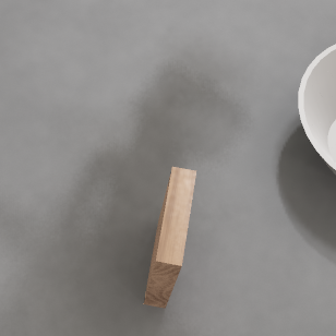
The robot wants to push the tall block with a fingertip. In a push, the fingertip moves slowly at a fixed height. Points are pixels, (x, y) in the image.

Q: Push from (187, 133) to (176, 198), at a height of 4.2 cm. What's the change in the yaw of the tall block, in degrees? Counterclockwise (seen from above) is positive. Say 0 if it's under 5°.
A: 0
